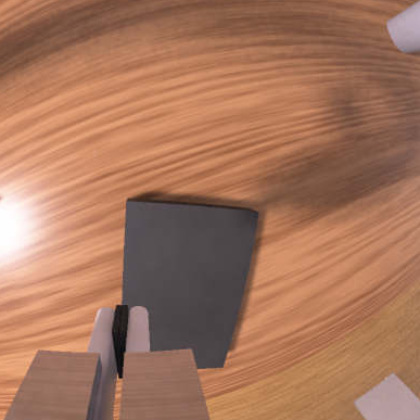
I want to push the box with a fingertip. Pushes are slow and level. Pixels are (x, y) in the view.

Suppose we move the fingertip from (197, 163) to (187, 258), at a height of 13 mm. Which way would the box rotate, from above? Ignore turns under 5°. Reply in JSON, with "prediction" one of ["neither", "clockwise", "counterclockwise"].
{"prediction": "neither"}

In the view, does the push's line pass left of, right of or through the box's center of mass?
Through it

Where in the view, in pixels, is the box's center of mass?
(182, 295)

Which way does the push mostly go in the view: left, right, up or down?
down
